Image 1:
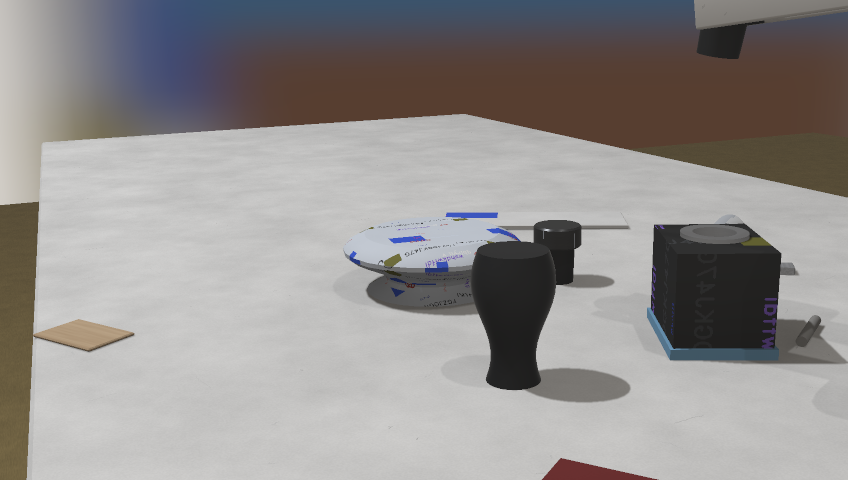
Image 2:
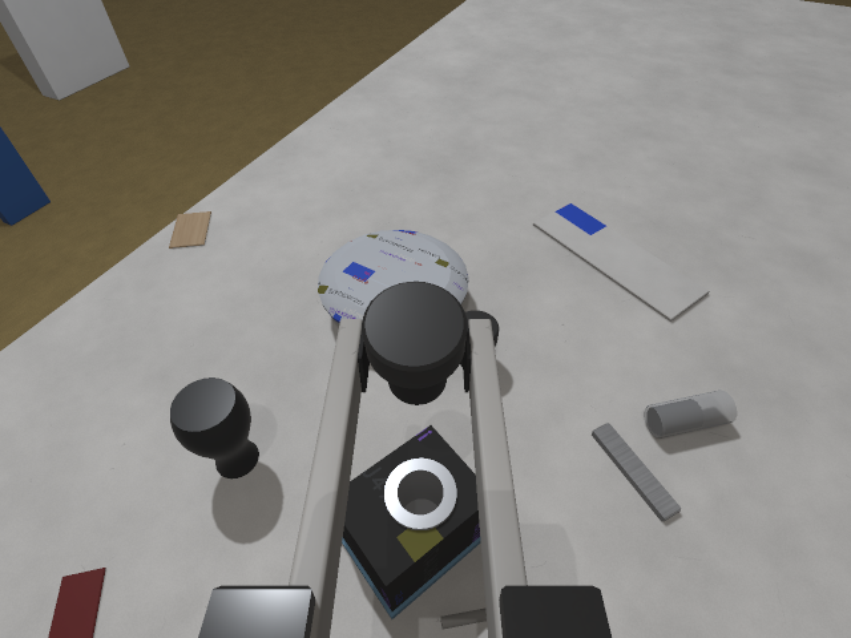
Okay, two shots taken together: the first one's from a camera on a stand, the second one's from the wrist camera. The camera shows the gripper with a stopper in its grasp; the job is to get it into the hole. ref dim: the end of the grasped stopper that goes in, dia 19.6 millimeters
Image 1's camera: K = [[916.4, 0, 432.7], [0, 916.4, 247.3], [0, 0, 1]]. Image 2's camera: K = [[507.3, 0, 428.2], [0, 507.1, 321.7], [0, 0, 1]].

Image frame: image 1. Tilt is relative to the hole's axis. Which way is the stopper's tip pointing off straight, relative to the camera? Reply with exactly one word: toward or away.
away
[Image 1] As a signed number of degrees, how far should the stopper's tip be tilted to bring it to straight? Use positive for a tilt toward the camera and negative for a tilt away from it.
+4°
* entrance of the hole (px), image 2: (420, 491)
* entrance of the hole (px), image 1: (714, 231)
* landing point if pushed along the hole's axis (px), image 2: (420, 484)
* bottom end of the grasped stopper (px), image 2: (417, 377)
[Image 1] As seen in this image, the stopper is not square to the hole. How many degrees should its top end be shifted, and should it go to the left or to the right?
9 degrees, to the left
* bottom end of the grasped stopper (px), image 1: (717, 55)
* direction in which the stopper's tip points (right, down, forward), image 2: [0.00, 0.52, 0.85]
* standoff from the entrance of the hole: 80.9 mm
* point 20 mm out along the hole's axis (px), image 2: (419, 471)
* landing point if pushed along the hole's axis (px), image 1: (708, 230)
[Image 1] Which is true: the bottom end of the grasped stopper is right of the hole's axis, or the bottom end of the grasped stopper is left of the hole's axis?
left
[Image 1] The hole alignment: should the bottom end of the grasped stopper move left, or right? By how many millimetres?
right, 2.8 mm
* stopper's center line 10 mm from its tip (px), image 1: (722, 32)
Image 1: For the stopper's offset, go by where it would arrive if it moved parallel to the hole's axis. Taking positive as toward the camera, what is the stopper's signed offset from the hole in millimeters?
-1.4 mm
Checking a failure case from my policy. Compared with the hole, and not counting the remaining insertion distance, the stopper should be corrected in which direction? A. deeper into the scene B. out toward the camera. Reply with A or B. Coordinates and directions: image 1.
B
